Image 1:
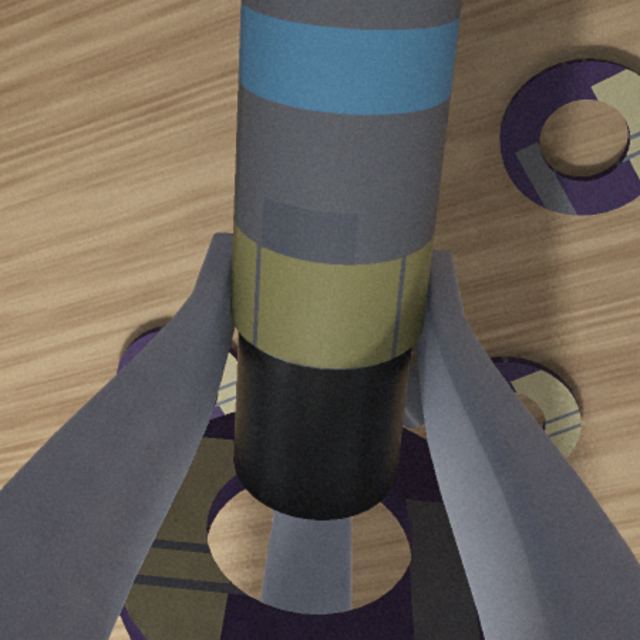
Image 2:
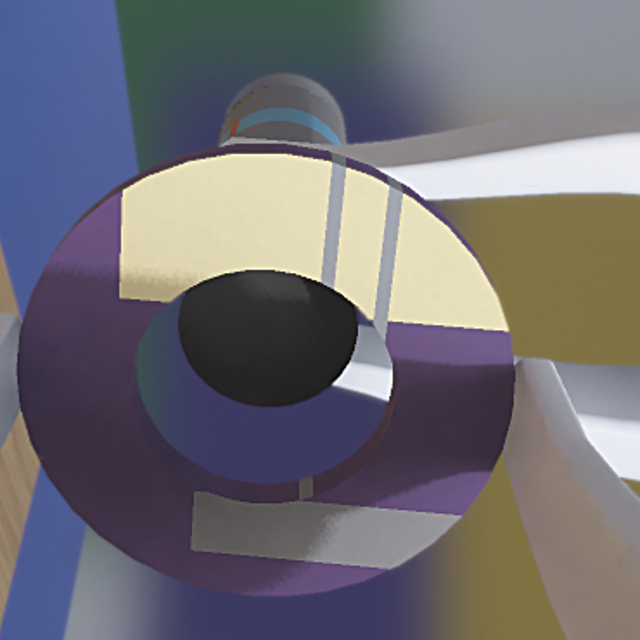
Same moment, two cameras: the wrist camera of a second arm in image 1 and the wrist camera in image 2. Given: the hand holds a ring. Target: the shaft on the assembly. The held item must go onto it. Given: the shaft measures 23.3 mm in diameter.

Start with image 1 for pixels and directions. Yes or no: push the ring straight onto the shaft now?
Yes. It's lined up and straight, so slide it straight on.
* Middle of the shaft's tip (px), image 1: [315, 458]
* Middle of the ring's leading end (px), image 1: [310, 525]
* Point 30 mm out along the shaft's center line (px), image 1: [303, 617]
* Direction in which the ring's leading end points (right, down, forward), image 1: [0.06, -0.94, -0.33]
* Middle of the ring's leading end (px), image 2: [263, 373]
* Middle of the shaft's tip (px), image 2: [267, 328]
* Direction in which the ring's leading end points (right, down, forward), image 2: [0.06, -0.32, 0.95]
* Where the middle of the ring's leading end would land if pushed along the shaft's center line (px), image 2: [267, 328]
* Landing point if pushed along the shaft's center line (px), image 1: [315, 458]
